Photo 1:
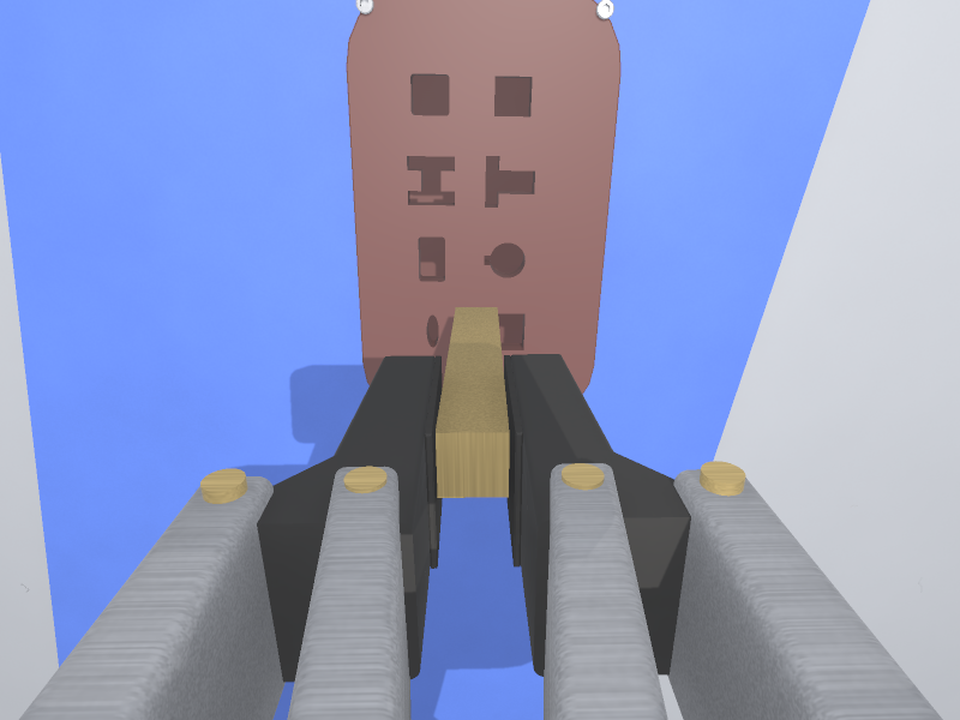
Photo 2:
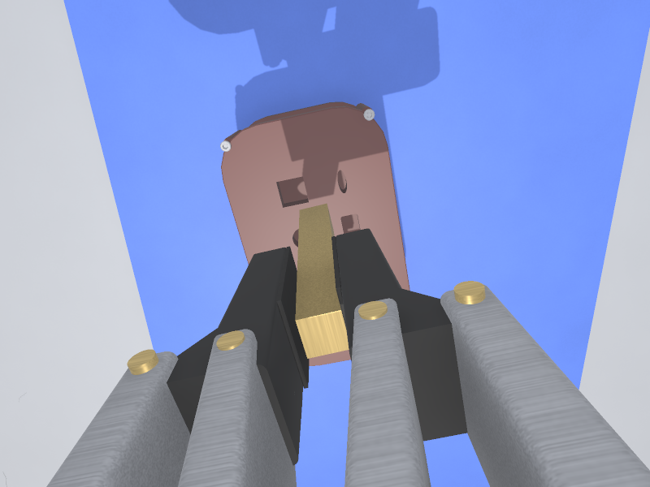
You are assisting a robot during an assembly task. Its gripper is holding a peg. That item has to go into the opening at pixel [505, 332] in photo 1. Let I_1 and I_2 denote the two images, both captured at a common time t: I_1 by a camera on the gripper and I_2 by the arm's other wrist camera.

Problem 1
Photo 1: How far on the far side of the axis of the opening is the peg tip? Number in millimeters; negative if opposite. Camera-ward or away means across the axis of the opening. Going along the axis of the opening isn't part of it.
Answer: -9

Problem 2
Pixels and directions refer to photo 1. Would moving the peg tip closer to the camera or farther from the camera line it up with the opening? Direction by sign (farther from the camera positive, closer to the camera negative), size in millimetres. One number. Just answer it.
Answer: 9

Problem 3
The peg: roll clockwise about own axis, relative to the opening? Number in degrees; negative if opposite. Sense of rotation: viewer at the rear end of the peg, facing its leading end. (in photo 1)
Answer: -1

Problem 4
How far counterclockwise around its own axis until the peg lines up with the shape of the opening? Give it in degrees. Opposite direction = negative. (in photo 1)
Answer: -1

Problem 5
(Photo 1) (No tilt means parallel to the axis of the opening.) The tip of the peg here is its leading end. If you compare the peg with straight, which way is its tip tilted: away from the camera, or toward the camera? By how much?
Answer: Away from the camera, 2 degrees

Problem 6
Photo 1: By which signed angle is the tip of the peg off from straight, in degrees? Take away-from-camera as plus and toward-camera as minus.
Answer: +2°

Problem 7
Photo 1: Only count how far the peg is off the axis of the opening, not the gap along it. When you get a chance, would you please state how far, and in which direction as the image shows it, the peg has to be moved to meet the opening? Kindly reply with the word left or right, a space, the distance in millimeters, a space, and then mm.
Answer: right 8 mm

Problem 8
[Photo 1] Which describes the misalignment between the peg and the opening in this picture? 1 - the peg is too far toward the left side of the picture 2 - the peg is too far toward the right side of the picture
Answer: 1

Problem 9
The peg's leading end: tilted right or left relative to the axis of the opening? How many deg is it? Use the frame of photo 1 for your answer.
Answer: 1° right

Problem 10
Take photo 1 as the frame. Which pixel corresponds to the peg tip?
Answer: [476, 327]

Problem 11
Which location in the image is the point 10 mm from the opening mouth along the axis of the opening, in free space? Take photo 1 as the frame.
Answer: [507, 343]

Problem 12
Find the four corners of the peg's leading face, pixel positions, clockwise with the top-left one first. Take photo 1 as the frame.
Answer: [455, 307], [497, 307], [497, 346], [456, 347]

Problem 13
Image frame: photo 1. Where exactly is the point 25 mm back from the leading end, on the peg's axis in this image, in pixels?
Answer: [475, 358]

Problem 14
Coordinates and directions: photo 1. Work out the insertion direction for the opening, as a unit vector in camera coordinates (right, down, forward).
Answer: [-0.02, -0.37, 0.93]

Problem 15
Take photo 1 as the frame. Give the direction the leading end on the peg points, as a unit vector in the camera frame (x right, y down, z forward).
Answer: [0.00, -0.33, 0.95]

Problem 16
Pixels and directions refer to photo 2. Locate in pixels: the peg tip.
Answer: [316, 219]

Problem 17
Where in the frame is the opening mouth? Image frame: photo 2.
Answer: [292, 192]

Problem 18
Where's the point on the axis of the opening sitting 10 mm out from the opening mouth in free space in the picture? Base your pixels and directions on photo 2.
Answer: [291, 198]

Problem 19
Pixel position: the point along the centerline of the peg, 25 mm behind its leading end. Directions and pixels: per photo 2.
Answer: [318, 246]

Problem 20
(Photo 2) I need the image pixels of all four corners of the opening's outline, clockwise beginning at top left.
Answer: [276, 182], [302, 176], [308, 202], [282, 207]

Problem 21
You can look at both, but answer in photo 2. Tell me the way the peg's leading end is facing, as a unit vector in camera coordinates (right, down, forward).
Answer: [-0.04, -0.40, 0.92]

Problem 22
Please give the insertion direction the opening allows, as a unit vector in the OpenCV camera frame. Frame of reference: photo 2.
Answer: [-0.02, -0.37, 0.93]

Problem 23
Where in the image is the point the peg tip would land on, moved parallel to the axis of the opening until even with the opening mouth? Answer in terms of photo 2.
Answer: [316, 205]

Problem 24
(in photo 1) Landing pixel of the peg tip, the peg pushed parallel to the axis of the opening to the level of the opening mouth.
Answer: [476, 306]

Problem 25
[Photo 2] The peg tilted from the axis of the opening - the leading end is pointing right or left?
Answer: left

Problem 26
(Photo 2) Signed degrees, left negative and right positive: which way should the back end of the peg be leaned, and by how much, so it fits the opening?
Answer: -2°
